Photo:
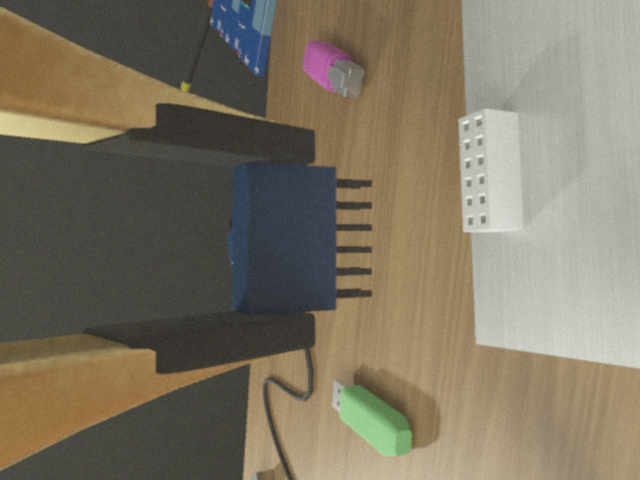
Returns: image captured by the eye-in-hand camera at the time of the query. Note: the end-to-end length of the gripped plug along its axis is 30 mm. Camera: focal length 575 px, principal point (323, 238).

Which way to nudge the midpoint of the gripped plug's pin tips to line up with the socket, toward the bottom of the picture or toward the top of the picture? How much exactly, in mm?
up, 17.5 mm
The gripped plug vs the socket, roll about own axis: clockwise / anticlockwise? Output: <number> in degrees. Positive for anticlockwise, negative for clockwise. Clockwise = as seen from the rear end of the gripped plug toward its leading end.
-4
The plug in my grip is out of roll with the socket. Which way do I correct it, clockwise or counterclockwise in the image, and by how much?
Counterclockwise, by 4°.
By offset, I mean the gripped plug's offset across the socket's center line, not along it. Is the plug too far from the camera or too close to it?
Too close to the camera, by 3.2 mm.
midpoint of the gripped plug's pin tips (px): (364, 238)
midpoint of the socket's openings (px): (473, 171)
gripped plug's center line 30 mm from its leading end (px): (241, 238)
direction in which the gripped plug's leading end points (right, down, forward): [0.91, 0.00, 0.42]
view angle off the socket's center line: 50°
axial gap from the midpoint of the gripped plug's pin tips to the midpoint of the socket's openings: 33.9 mm
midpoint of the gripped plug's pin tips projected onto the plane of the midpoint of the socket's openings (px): (478, 238)
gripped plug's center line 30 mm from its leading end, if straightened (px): (242, 238)
